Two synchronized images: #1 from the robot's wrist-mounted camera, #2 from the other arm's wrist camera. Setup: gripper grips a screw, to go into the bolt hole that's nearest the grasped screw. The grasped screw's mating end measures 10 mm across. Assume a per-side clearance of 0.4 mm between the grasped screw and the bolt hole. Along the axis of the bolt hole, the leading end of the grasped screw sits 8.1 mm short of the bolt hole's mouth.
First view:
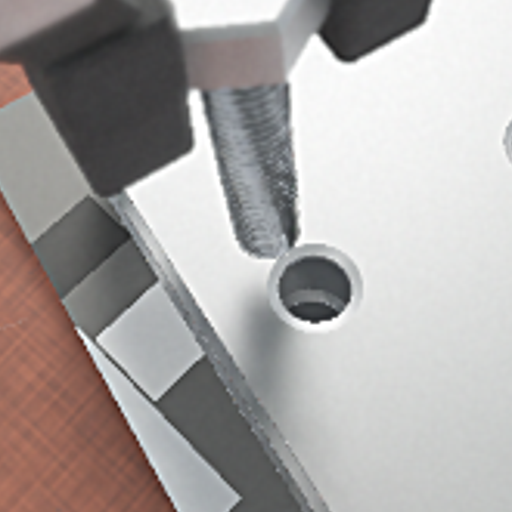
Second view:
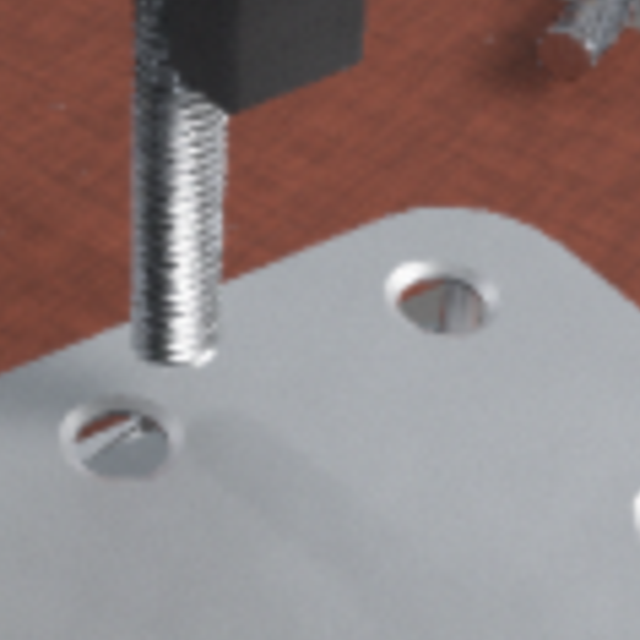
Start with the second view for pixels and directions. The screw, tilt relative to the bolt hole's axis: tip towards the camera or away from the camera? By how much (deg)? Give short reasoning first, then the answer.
Tip at (174, 342)
30 mm back along its center line: (179, 115)
If it were straight, that would be at (187, 122)
The difference has a component of 6.3 px away from the camera
At about 5.69 px/mm, that's 6.3 / 5.69 = 1.1 mm
Its rear end leans asin(1.1 / 30) = 2° that way, so its tip points towards the camera
So: Towards, 2°
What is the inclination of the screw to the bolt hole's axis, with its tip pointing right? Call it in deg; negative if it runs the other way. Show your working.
Tip at (174, 342)
30 mm back along its center line: (179, 115)
If it were straight, that would be at (187, 122)
The difference has a component of 8.2 px left
At about 9.65 px/mm, that's 8.2 / 9.65 = 0.8 mm
Its rear end leans asin(0.8 / 30) = 2° that way, so its tip points right
So: 2
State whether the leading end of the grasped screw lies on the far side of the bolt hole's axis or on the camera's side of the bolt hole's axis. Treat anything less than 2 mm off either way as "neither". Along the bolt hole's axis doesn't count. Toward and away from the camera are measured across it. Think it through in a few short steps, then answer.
The second view: tip at (174, 342), bolt hole at (122, 438)
The first view: tip at (267, 228), bolt hole at (314, 286)
Let g be the gap along the axis, d the offset away from the second view's camera, and s the offset to the right in the second view
s ≈ 5.3 mm
In the second view it looks 10.6 mm out along the axis: 0.72 g + 0.69 d - 0.01 s = 10.6
In the first view it looks -7.2 mm across the axis (right is positive): -1.0 d - 0.03 s = -7.2
Solving: g = 8.0 mm, d = 7.0 mm
So: Far side
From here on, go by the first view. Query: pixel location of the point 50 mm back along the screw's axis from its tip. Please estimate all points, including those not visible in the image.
(232, 15)
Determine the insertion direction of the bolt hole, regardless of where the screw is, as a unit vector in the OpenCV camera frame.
[0.11, 0.47, 0.87]
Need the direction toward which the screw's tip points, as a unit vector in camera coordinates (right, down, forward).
[0.14, 0.45, 0.88]
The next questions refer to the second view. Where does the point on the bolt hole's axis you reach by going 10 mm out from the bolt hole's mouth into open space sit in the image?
(125, 370)
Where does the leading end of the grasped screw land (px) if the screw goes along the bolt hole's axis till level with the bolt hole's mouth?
(171, 397)
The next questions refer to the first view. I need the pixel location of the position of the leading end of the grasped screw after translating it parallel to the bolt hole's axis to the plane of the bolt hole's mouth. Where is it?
(268, 251)
